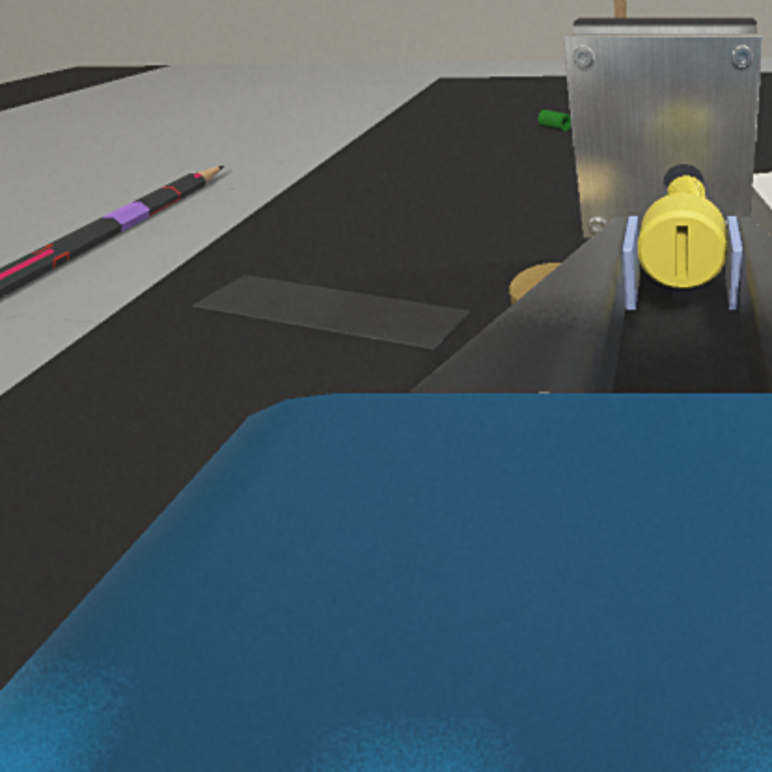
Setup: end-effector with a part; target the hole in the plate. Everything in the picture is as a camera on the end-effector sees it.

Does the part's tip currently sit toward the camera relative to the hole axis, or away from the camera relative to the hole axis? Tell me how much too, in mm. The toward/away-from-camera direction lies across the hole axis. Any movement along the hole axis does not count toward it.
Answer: Away, 0.3 mm
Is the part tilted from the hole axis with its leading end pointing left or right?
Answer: Right
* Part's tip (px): (686, 193)
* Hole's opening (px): (683, 183)
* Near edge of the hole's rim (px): (683, 164)
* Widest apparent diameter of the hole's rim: 41 px
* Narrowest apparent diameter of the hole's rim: 38 px
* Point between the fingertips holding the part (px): (682, 244)
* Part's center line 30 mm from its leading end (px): (682, 240)
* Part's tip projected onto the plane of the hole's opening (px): (686, 184)
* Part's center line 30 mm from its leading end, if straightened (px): (686, 240)
